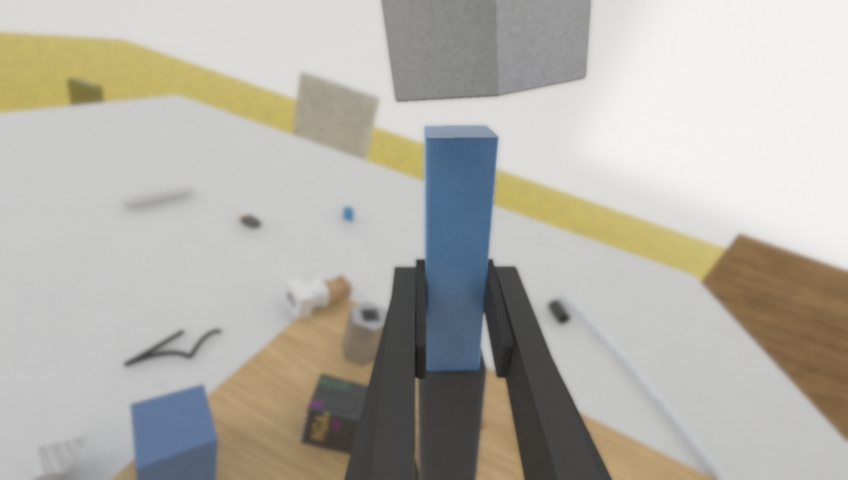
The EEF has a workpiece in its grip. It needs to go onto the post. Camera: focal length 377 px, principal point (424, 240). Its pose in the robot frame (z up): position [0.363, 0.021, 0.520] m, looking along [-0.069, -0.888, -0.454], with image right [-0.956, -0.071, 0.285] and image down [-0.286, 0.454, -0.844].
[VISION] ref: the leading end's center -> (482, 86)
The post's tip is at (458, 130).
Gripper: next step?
Swing the workpiece's back end 7° right, pivoting on its leading end. Turn it 2° counterclockwise, as seen from its back end. Shift the workpiece 3.6 mm left and 7.1 mm away from the camera. Then push it straight on.
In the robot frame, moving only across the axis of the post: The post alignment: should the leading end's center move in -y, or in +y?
-y
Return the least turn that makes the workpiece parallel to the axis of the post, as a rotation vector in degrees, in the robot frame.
[1, -7, 0]
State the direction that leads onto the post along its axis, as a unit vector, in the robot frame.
[-0.29, 0.01, -0.96]
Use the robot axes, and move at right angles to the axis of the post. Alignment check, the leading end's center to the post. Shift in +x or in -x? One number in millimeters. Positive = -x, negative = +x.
-3.1
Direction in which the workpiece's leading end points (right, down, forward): [0.12, 0.89, 0.44]
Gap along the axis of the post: 8.2 mm
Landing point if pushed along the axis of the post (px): (479, 138)
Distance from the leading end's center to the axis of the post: 7.9 mm
